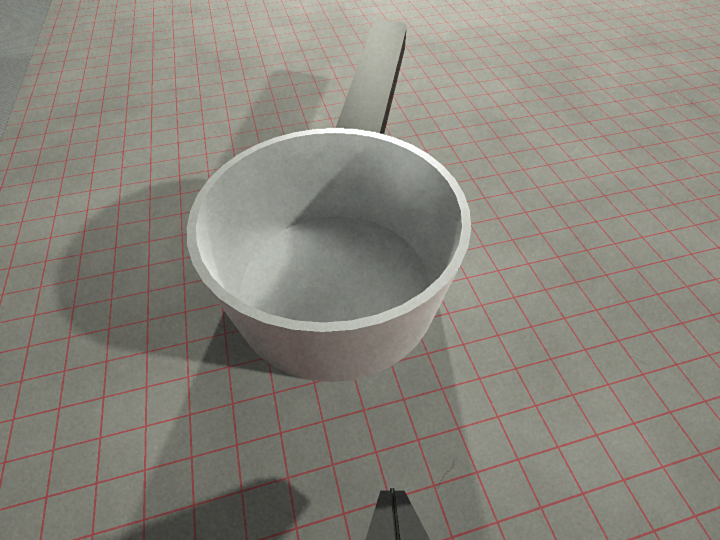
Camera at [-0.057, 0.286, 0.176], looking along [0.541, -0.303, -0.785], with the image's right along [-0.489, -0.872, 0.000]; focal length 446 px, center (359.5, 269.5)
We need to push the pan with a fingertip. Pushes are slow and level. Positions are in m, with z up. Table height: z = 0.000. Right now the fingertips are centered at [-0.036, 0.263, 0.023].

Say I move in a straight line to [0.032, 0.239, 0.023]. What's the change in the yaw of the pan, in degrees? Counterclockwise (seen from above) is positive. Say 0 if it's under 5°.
0

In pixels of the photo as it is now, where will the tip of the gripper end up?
[353, 308]

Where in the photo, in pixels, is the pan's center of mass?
[338, 242]

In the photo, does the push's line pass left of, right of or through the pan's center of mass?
Through it

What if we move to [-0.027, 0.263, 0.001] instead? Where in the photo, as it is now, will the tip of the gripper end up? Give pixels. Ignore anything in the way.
[375, 490]

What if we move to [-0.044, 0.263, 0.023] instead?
[406, 526]

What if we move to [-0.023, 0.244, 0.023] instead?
[418, 431]

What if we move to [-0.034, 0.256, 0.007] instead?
[405, 493]
